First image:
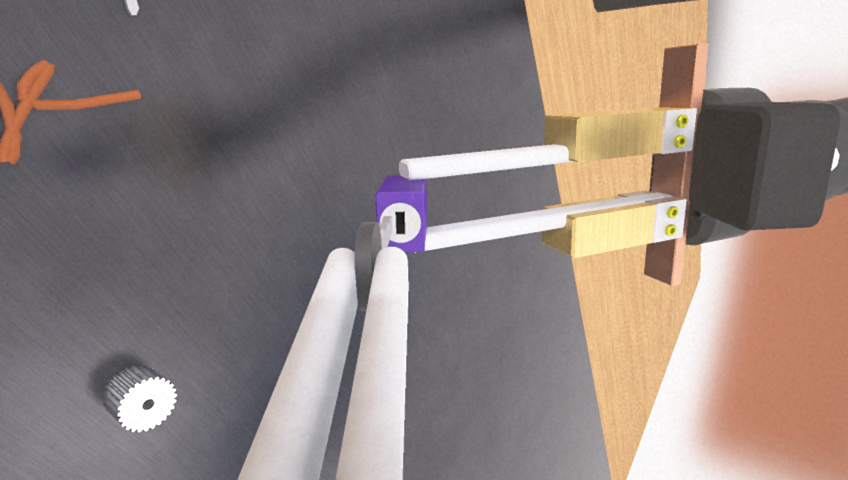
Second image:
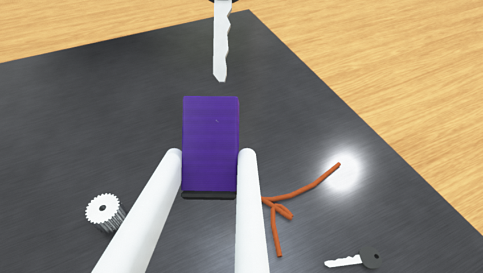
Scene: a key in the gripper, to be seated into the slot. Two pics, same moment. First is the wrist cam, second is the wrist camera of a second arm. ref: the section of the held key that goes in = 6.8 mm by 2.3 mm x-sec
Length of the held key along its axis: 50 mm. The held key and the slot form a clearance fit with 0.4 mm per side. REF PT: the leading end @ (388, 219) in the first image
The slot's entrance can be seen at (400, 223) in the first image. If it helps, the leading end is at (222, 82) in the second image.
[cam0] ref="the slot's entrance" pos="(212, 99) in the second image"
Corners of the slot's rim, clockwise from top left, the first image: (395, 211), (404, 211), (405, 234), (396, 234)
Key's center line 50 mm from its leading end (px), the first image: (363, 280)
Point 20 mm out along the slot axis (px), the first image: (394, 241)
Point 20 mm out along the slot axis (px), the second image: (213, 47)
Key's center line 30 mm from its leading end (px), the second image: (223, 6)
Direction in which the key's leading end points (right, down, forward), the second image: [-0.01, 1.00, -0.04]
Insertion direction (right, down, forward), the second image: [-0.01, 1.00, -0.04]
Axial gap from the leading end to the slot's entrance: 7 mm
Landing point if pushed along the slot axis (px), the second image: (221, 101)
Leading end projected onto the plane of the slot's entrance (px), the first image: (390, 213)

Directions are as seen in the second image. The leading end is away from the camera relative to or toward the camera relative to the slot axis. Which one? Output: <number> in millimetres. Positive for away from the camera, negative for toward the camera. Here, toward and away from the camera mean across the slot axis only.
2

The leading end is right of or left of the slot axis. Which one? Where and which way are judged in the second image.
Right

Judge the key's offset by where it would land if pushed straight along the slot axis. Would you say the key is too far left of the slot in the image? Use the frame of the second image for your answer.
No

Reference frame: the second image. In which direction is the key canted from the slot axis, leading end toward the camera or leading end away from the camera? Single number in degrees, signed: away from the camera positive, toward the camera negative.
0
